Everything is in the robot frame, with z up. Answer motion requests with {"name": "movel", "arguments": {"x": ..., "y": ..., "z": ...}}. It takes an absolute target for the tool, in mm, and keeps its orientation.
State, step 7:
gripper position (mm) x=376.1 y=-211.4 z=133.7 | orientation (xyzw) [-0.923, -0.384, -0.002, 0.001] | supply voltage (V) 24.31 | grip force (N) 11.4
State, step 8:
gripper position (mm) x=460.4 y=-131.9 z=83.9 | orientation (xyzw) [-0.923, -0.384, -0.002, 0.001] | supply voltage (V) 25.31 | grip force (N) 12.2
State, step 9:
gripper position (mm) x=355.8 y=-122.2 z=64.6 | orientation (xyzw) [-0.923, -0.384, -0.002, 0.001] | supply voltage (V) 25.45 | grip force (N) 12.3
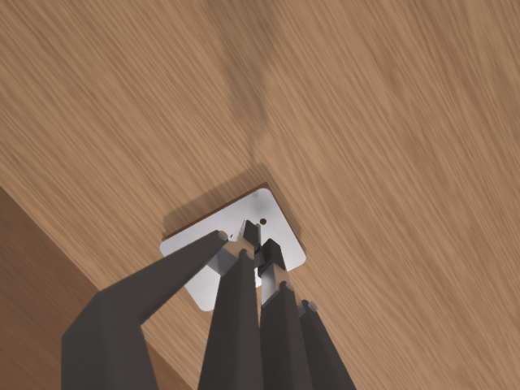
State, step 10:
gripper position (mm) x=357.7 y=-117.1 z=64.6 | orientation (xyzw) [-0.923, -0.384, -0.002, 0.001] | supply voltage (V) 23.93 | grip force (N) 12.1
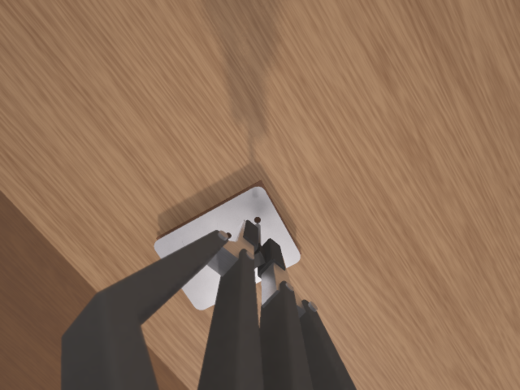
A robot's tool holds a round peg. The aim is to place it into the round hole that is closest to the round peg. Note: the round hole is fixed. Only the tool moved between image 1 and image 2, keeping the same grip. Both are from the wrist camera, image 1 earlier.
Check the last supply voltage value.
23.93 V

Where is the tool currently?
x=357.7 y=-117.1 z=64.6

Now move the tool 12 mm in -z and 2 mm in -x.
{"name": "movel", "arguments": {"x": 355.7, "y": -117.1, "z": 52.6}}
